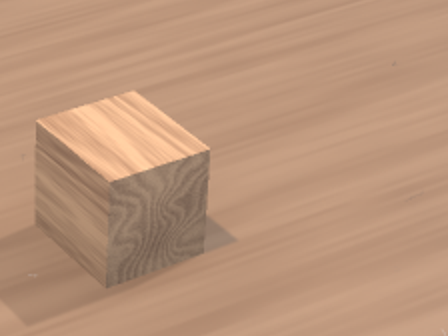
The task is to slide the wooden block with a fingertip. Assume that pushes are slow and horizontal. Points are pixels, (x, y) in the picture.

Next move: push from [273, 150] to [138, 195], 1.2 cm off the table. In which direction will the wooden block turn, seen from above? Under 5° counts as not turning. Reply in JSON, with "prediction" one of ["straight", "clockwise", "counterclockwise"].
{"prediction": "straight"}
